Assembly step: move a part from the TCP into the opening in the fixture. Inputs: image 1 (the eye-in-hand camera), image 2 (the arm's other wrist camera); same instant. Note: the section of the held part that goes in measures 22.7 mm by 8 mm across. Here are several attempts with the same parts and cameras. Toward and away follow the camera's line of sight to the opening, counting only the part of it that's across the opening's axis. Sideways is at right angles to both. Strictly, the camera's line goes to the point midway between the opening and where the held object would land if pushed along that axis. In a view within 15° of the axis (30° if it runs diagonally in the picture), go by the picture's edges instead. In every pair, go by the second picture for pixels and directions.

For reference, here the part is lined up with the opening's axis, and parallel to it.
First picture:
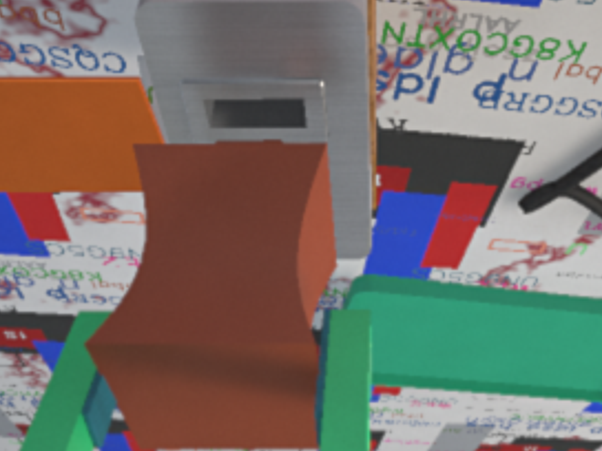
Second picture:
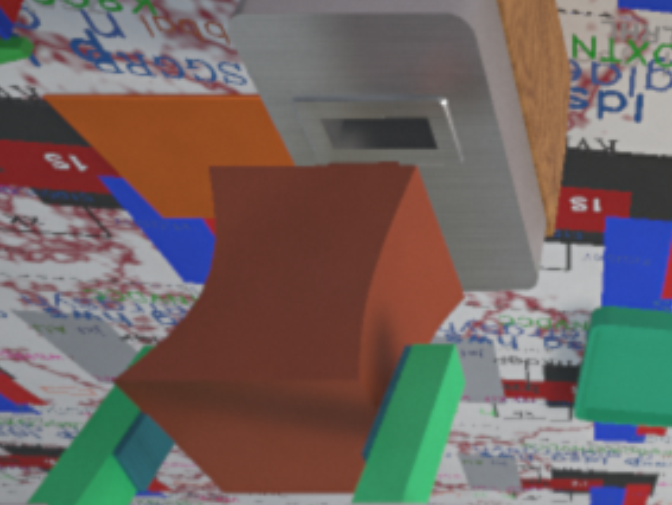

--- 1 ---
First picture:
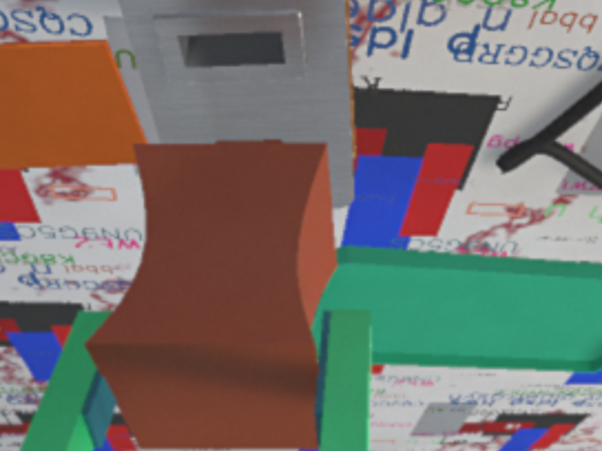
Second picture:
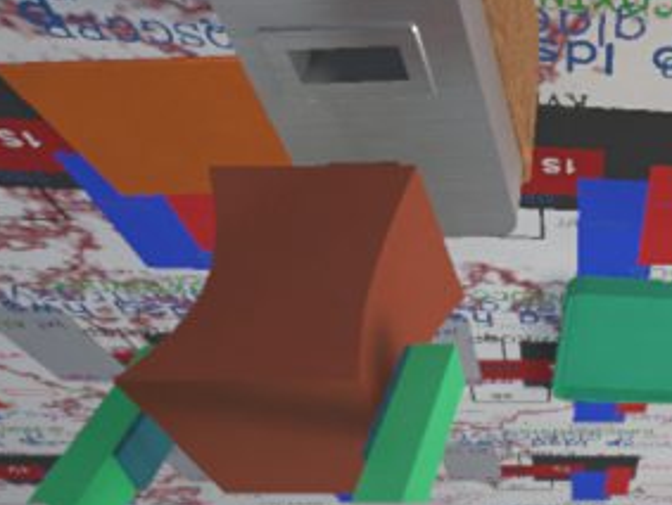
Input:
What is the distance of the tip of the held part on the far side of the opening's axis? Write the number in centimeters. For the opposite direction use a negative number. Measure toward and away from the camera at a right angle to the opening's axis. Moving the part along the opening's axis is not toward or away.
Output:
+0.85
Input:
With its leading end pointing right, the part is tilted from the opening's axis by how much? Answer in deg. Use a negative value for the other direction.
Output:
+2.7
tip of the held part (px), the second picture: (368, 171)
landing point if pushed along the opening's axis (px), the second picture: (382, 109)

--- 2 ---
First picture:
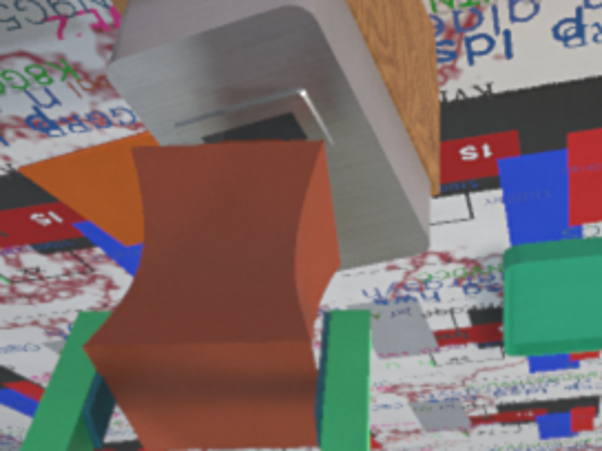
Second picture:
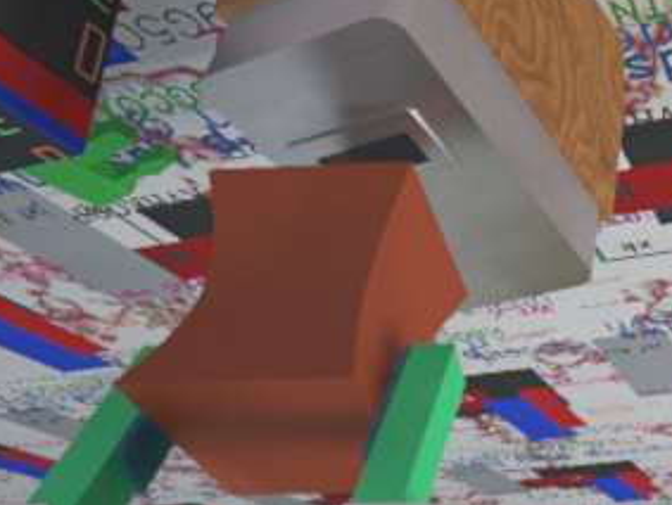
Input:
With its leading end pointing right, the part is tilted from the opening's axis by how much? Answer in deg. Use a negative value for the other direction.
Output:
-0.2
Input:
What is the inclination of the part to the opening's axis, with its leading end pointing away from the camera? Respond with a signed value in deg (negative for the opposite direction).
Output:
+3.2
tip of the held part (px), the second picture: (369, 171)
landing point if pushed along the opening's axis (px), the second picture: (372, 159)

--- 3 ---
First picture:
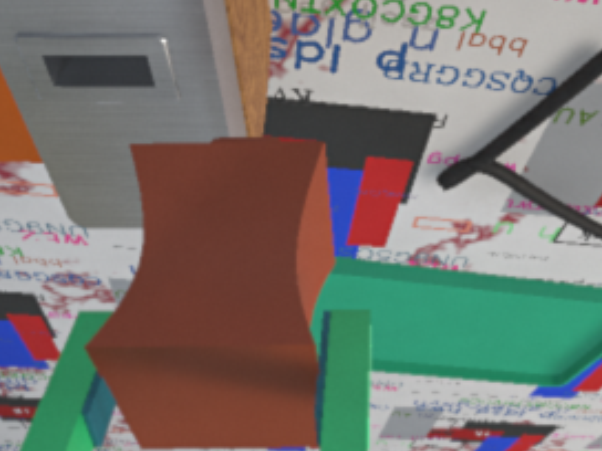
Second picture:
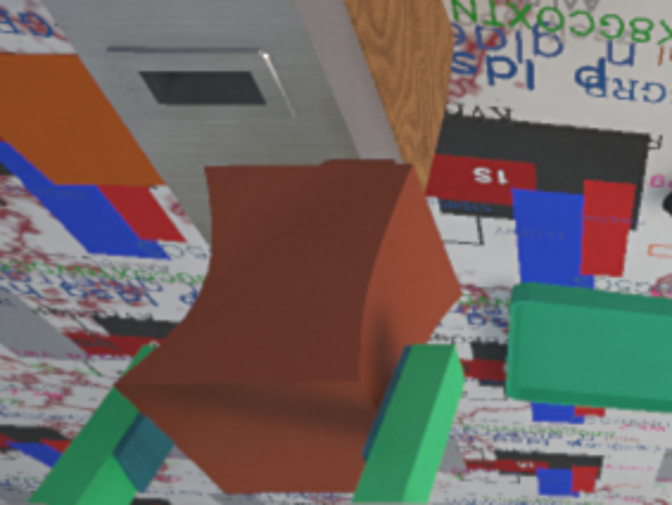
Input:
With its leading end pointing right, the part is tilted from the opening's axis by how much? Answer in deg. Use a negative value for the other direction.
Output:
-0.5
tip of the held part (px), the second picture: (364, 168)
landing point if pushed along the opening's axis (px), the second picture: (377, 125)

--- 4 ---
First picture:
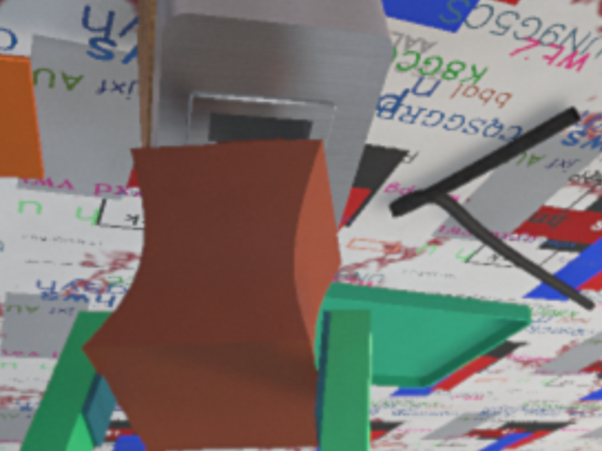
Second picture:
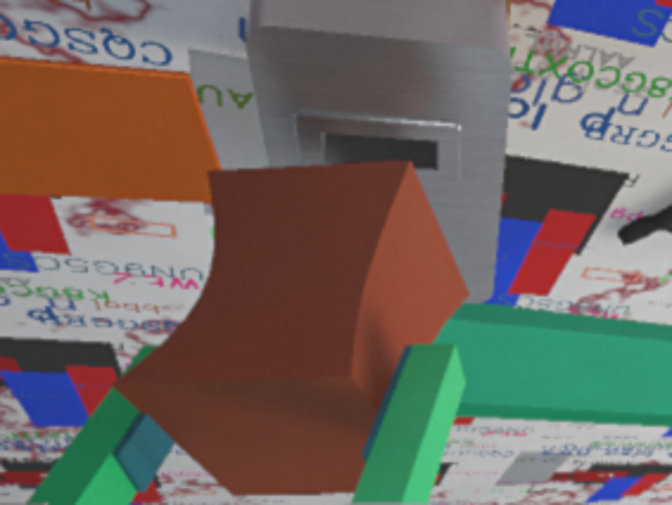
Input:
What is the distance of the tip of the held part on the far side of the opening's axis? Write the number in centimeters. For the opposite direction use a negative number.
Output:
+0.08
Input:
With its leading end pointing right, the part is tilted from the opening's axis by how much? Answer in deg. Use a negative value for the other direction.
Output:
+10.8
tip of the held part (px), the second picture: (369, 171)
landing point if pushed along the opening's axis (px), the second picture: (369, 153)

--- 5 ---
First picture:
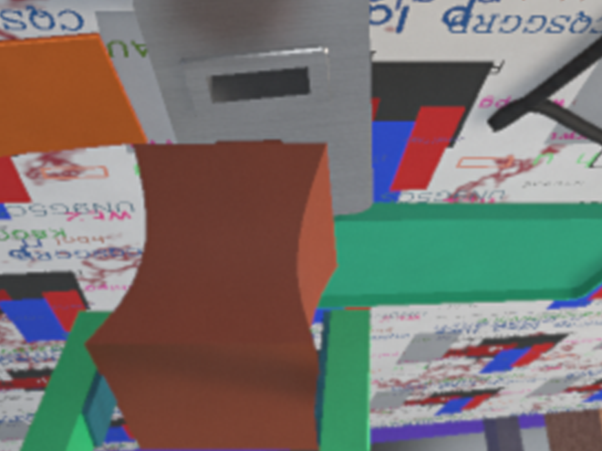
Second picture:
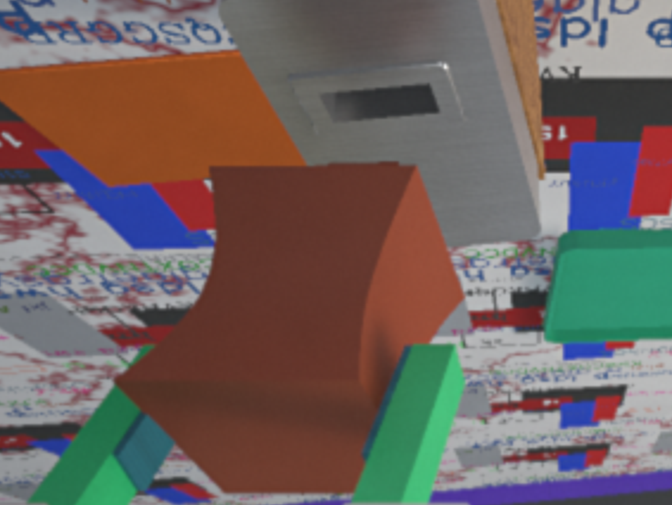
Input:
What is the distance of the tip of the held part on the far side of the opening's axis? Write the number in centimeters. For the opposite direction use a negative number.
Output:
+0.43
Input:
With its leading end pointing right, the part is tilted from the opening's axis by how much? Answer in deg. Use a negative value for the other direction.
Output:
+9.3
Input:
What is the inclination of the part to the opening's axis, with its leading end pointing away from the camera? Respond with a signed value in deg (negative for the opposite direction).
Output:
+4.1
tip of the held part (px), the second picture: (368, 171)
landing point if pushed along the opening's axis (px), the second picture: (371, 116)
